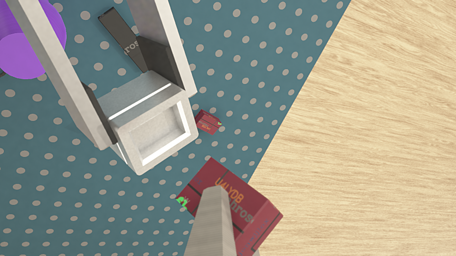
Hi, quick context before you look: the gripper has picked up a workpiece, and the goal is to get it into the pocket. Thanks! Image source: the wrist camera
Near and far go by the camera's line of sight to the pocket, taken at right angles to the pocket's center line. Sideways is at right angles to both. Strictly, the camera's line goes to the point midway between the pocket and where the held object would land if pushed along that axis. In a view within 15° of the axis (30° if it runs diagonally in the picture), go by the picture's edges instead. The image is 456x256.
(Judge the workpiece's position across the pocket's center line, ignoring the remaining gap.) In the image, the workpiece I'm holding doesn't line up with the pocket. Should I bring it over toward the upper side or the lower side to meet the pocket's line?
upper

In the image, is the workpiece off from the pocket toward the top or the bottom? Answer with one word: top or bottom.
bottom

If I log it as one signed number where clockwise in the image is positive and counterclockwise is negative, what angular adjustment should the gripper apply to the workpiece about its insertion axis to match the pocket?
20.8°

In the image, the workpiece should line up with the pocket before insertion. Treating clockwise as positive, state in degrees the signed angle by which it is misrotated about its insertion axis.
-20.8°

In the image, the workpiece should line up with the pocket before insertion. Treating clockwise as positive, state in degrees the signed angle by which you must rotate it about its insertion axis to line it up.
+20.8°

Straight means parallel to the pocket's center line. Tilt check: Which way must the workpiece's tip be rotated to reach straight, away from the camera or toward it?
The tip must be rotated 3.3° toward the camera.

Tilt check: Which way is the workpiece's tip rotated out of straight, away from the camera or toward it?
The tip is rotated 3.3° away from the camera.

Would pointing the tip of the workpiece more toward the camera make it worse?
No
